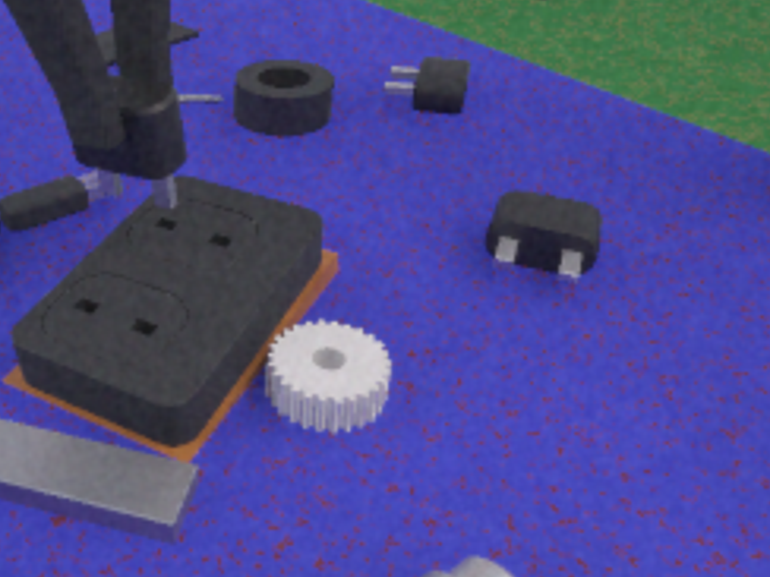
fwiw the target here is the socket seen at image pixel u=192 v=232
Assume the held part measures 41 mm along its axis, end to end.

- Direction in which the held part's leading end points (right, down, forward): [0.13, 0.74, 0.66]
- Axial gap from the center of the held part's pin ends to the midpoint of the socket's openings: 14.5 mm
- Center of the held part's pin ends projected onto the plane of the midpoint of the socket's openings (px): (143, 233)
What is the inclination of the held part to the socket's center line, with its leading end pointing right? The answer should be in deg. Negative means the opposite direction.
3.6
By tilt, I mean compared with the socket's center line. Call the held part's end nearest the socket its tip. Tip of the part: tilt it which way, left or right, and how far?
3.6° to the left
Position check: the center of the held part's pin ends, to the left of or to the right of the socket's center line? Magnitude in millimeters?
17.2 mm left
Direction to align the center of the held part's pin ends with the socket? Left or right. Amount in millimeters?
17.2 mm right
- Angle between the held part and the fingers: 3.3°
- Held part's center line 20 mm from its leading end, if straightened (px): (132, 148)
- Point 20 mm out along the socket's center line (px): (189, 184)
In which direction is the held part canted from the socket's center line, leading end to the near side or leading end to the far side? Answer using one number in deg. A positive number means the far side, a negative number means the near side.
-0.7
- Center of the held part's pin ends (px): (139, 199)
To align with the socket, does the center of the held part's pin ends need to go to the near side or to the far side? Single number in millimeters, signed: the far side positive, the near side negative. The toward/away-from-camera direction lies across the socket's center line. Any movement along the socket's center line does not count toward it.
-2.2
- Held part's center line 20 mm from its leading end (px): (128, 148)
